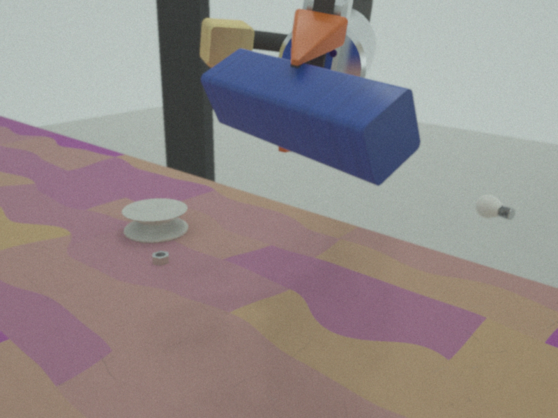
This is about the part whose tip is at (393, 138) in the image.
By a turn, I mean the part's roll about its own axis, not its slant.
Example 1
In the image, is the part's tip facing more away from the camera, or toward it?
Toward

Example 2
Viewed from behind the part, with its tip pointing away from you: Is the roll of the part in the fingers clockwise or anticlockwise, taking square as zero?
Clockwise
